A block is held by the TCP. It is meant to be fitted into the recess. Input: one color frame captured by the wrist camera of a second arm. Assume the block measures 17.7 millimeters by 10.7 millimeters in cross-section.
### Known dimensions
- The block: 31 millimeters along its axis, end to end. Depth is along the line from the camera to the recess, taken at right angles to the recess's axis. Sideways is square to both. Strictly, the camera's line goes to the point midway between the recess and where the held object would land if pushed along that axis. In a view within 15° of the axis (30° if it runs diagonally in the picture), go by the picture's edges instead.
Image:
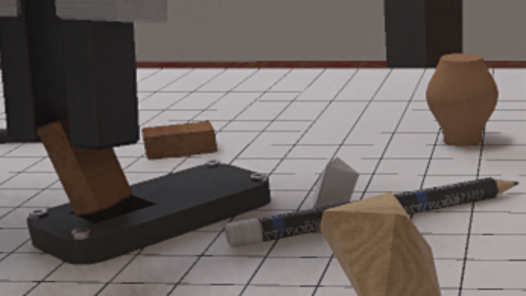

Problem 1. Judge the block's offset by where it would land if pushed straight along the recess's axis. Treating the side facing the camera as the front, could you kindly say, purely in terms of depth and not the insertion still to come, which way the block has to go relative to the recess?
Toward the back

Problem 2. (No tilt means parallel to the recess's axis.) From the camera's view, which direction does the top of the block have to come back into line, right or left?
Right

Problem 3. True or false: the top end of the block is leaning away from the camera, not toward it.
True

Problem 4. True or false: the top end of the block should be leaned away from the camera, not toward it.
False

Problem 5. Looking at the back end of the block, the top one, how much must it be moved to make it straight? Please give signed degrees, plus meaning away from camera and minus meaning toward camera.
-13.0°

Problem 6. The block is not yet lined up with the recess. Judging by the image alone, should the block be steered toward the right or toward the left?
Toward the right
